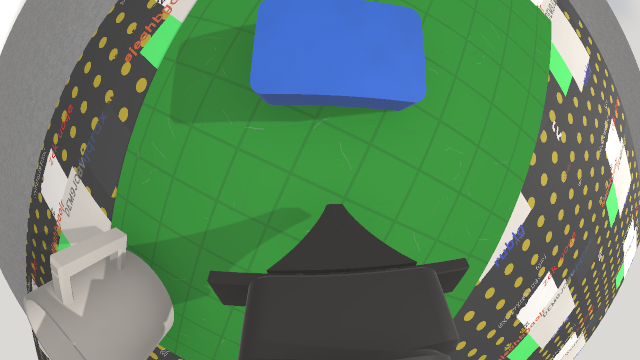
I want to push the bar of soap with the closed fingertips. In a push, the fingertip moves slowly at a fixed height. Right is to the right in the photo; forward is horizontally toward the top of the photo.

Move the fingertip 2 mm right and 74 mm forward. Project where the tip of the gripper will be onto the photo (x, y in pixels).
[337, 77]

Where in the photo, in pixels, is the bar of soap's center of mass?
[339, 52]

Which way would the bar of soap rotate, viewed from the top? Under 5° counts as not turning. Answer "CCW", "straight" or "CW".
straight

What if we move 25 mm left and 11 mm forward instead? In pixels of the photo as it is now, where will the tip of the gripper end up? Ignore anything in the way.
[288, 188]

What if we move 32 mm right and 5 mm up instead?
[391, 209]
